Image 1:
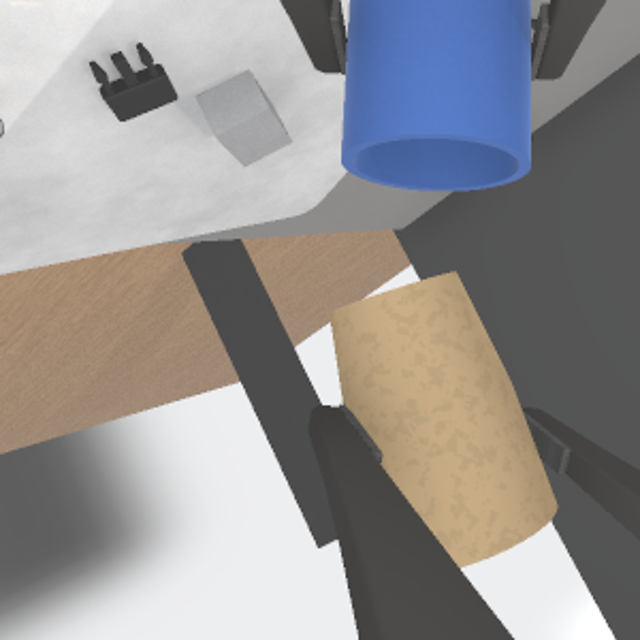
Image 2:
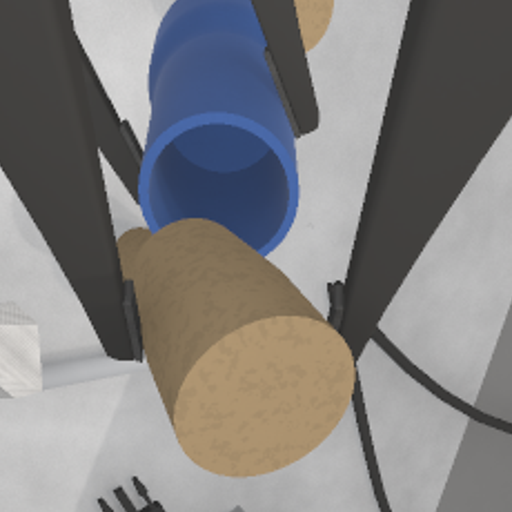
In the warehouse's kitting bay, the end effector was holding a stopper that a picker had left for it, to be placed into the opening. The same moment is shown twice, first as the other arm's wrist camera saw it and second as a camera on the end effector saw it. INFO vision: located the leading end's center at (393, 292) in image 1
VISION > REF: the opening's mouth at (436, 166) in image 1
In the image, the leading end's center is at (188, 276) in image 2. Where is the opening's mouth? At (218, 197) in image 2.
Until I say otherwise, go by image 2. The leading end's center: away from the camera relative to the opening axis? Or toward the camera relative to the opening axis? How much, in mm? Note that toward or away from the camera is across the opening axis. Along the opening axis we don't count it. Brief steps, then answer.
Image 2: leading end at (188, 276), opening at (218, 197)
Image 1: leading end at (393, 292), opening at (436, 166)
Let g be the gap along the axis, d the offset away from image 2's camera, and s the offset to the right in image 2
s ≈ -5.3 mm
In image 2 it looks 15.6 mm out along the axis: 0.45 g + 0.89 d + 0.03 s = 15.6
In image 1 it looks 23.5 mm out along the axis: 0.95 g + 0.26 d + 0.15 s = 23.5
Solving: g = 24.1 mm, d = 5.5 mm
Answer: away, 5.5 mm

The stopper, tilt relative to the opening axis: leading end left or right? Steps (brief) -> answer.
Leading end at (188, 276)
30 mm back along its center line: (237, 354)
If it were straight, that would be at (181, 367)
The difference has a component of 54.9 px right
At about 5.43 px/mm, that's 54.9 / 5.43 = 10.1 mm
Its back end leans asin(10.1 / 30) = 20° that way, so its leading end points left
Answer: left
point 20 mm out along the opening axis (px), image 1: (433, 270)
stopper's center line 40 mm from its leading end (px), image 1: (460, 502)
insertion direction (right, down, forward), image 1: [0.02, -0.98, 0.21]
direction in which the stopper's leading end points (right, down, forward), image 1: [-0.31, -0.95, 0.09]
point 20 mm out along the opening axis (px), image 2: (216, 244)
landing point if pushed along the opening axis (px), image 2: (194, 218)
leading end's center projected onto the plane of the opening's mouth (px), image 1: (398, 168)
